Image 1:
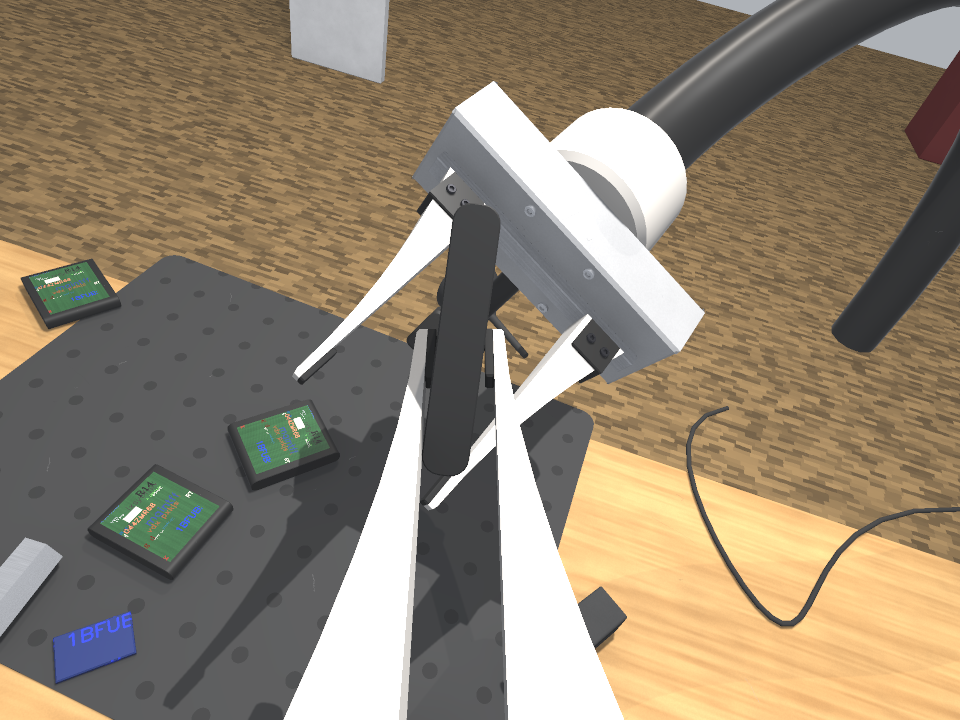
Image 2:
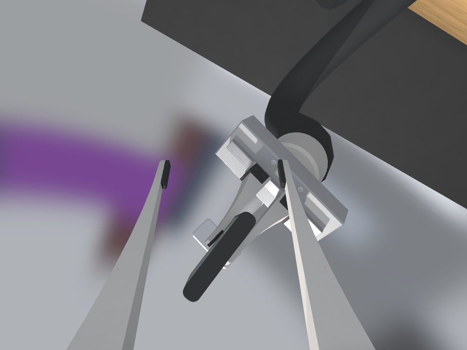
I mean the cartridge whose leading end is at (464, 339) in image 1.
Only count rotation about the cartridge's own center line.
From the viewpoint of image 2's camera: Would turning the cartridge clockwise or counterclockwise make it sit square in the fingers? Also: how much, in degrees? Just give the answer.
8.0° clockwise
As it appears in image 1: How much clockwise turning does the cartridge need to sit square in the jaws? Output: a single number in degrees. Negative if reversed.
-8.0
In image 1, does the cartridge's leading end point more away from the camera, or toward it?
Away
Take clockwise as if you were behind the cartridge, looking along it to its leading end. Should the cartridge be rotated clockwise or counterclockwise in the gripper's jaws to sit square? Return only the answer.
Counterclockwise
